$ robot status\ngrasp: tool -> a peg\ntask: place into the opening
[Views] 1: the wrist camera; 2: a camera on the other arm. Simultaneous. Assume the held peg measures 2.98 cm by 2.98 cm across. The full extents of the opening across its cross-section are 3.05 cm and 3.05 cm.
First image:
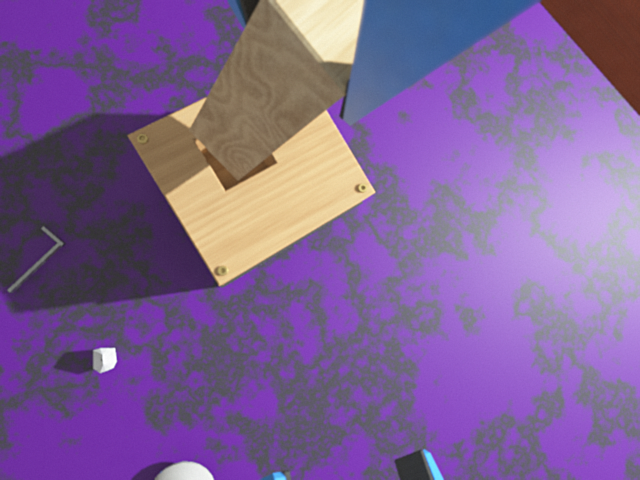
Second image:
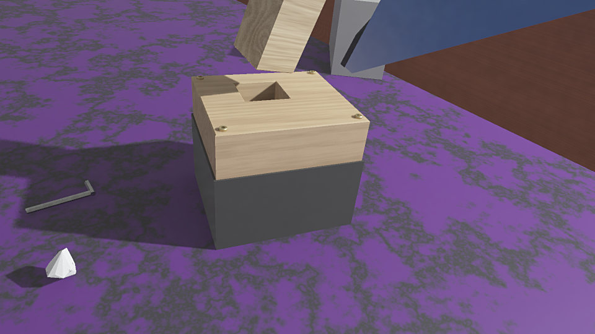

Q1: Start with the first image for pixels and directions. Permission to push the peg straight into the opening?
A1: No. Tilt the peg's top 18° left, pivoting on its tip. Turn it 17° clockwise, as seen from its top. Then slide it straight in.
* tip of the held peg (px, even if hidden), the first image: (235, 136)
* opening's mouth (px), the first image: (235, 151)
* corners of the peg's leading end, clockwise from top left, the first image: (191, 131), (233, 95), (275, 141), (237, 178)
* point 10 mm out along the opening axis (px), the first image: (235, 144)
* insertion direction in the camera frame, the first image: [-0.18, 0.09, 0.98]
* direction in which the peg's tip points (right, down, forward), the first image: [-0.48, 0.11, 0.87]
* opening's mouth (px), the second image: (261, 90)
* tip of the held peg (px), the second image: (263, 60)
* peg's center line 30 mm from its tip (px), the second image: (280, 16)
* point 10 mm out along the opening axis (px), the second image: (261, 76)
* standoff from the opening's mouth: 0.0212 m
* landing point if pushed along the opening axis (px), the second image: (261, 90)
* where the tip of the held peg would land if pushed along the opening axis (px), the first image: (236, 150)
